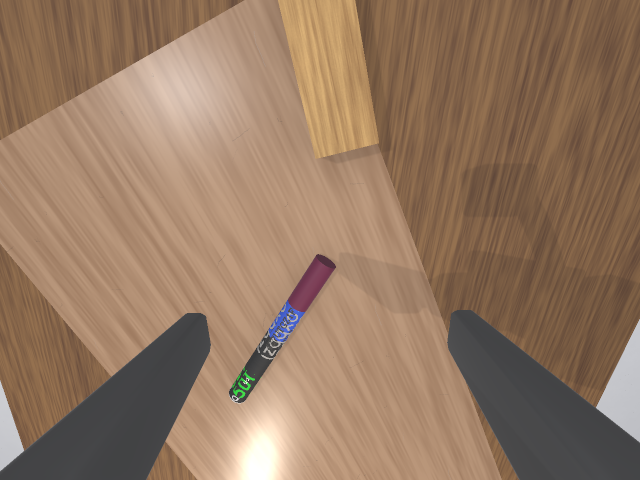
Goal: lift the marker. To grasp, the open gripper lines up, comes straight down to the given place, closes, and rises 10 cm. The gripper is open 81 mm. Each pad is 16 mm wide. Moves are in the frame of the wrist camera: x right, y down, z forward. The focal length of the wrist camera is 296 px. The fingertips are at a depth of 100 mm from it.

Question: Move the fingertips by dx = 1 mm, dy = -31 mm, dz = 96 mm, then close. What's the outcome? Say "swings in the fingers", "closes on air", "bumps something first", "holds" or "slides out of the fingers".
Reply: closes on air

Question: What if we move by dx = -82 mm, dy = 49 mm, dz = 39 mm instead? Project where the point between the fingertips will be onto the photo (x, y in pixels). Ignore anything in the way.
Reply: (150, 410)

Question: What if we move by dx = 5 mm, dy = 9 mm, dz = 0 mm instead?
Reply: (341, 355)

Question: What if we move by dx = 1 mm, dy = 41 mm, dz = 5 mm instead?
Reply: (329, 442)
